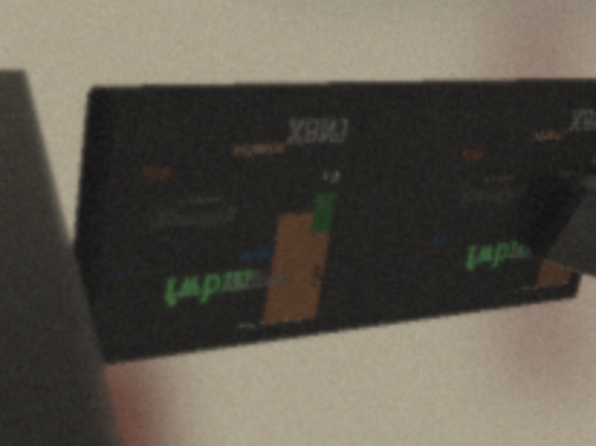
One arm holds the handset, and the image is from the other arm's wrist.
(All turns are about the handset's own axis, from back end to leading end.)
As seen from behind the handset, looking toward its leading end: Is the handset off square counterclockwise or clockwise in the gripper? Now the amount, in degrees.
Clockwise, 15 degrees
